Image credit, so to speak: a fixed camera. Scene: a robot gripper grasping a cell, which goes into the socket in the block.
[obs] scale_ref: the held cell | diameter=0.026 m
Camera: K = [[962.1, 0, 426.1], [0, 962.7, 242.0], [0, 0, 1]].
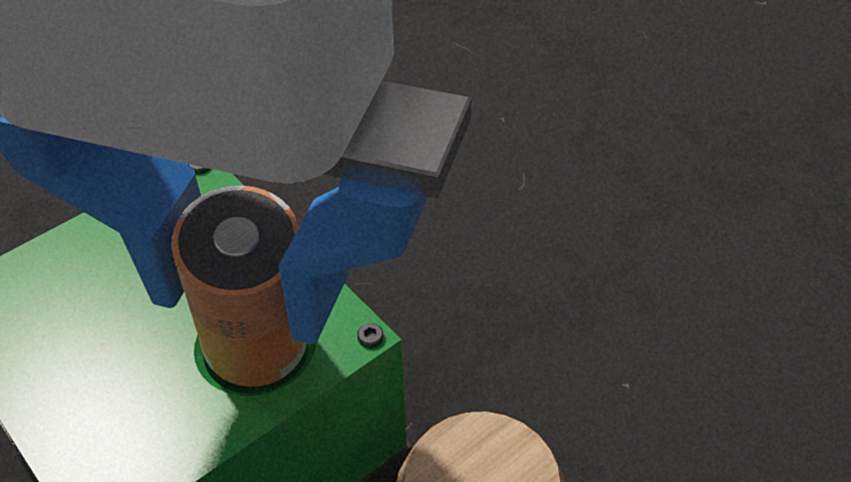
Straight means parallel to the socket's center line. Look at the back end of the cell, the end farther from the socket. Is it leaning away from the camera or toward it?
Toward it
